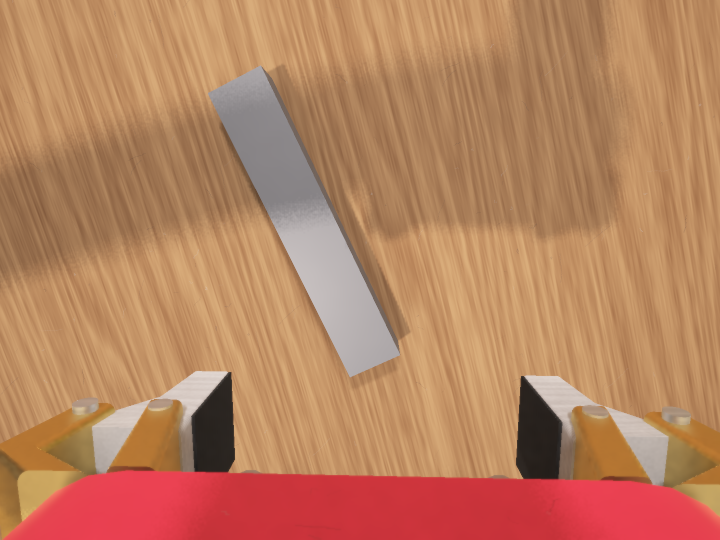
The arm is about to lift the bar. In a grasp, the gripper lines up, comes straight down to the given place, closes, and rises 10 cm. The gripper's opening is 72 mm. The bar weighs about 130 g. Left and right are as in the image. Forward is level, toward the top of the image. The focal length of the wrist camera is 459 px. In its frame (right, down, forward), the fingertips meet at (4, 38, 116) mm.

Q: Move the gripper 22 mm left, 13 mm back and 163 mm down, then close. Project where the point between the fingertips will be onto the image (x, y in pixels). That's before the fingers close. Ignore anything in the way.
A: (338, 311)

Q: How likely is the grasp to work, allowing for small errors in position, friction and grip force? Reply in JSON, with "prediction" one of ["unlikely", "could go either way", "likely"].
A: {"prediction": "likely"}

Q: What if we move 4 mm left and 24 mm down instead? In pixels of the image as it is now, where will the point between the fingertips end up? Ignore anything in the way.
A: (359, 381)
